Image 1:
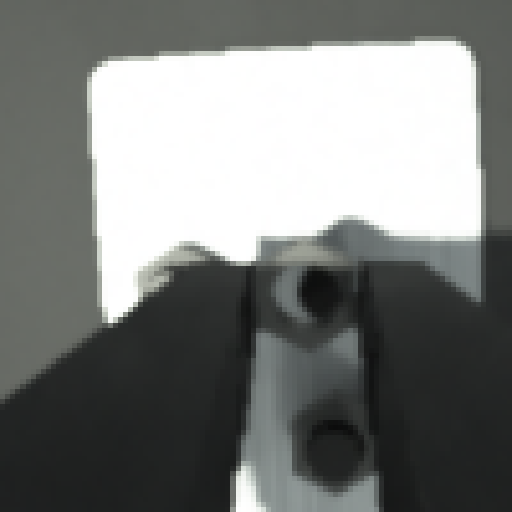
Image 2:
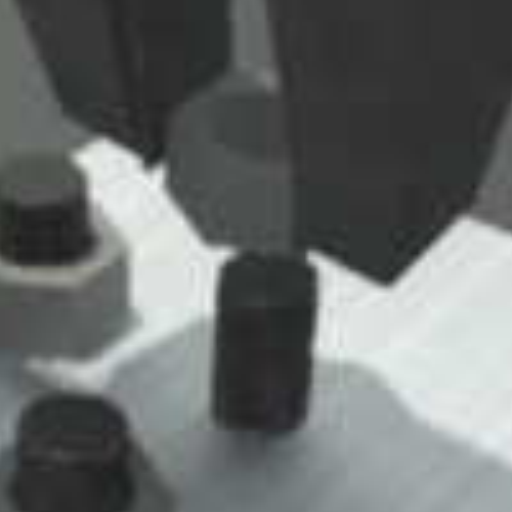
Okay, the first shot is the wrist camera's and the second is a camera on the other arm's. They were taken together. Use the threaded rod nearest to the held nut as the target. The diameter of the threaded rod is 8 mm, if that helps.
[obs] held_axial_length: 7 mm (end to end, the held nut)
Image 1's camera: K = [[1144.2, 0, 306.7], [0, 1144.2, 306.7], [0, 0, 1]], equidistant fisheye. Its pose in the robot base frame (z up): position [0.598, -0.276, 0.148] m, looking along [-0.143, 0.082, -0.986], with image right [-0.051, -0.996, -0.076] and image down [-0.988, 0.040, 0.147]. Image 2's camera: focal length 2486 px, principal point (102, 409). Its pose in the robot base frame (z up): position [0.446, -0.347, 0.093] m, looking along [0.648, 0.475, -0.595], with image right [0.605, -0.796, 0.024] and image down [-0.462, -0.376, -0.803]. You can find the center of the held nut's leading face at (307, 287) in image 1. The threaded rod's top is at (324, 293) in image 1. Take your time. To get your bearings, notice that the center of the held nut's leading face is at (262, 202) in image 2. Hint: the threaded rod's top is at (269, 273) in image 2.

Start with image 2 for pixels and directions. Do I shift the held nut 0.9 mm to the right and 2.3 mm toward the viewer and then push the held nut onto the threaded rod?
No. Tilt the held nut's tail end 4.6° away from the viewer, pivoting on its leading end. Then make that move, and push it straight on.
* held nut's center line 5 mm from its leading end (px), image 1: (307, 294)
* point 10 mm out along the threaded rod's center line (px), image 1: (319, 303)
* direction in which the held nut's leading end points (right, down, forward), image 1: [0.00, -0.19, 0.98]
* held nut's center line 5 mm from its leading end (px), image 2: (268, 146)
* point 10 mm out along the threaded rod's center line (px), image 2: (278, 156)
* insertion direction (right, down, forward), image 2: [-0.02, 0.80, 0.60]
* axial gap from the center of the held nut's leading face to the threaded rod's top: 4.7 mm
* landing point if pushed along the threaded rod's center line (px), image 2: (258, 256)
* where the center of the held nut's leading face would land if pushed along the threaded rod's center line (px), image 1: (309, 283)
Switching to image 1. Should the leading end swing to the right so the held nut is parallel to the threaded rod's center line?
yes
